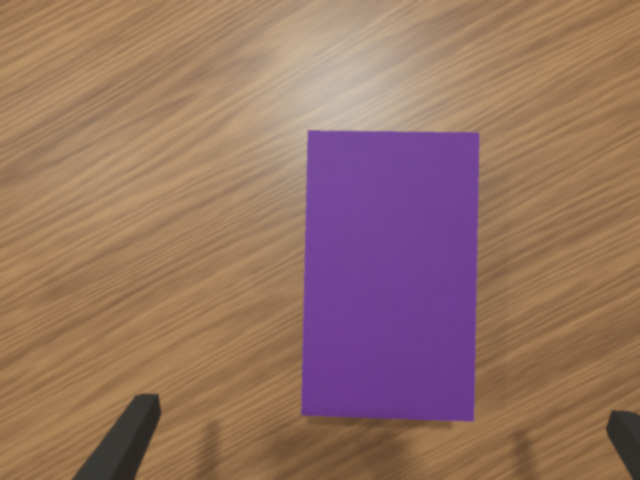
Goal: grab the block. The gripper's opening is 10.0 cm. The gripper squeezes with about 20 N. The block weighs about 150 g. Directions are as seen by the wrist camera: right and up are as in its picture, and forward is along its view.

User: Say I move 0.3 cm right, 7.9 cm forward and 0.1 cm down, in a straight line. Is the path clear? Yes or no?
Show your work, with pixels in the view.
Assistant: Path of the gripper's tip: [380, 411] to [363, 342]
Height above the table: 7.5 cm to -0.4 cm
After 7.5 cm, a finger hits the table at [508, 355].
Answer: No
